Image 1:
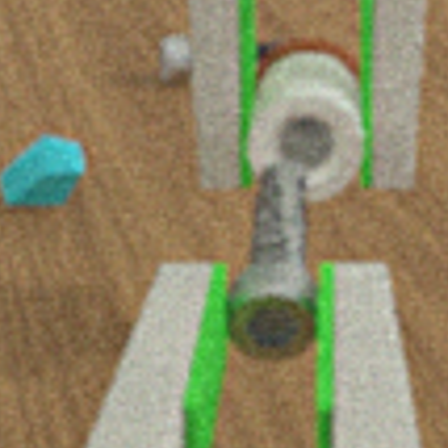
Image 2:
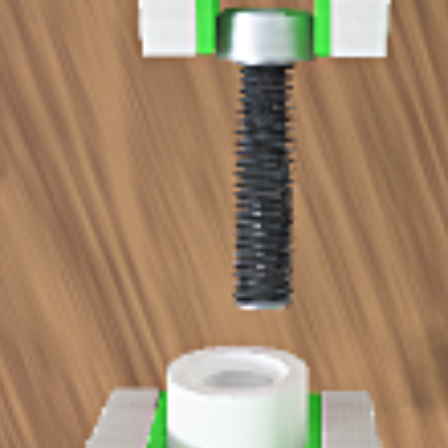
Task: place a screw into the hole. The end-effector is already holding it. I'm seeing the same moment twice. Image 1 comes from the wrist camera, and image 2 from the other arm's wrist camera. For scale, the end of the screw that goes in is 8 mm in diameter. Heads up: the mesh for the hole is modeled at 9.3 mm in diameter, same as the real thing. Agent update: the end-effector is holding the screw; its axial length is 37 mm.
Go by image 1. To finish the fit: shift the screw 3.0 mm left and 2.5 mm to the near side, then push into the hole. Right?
Not yet. That move goes the wrong way. Tilt the screw's tail end 9 deg to the near side, pivoting on its leading end. Move the screw 3.0 mm right and 2.5 mm to the near side. Then push it straight in.

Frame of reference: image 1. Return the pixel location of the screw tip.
(283, 181)

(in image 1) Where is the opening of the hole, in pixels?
(305, 148)

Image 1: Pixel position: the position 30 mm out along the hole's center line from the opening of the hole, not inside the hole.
(300, 224)

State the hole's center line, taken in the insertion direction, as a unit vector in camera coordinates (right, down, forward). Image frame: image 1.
[-0.01, -0.29, 0.96]

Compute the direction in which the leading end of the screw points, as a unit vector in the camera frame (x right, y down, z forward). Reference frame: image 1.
[-0.01, -0.44, 0.90]

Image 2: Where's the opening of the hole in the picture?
(237, 370)

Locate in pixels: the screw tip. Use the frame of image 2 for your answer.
(263, 304)

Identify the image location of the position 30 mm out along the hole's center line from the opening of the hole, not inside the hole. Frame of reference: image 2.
(236, 140)

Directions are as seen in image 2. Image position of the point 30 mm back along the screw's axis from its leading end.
(265, 68)

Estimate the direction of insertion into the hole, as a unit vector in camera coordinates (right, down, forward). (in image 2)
[-0.01, 0.97, 0.25]

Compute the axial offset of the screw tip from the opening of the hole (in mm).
8.2 mm

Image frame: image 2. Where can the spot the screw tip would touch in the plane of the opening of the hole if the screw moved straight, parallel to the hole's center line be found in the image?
(263, 364)

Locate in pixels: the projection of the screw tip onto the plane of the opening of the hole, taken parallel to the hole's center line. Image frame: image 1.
(285, 162)
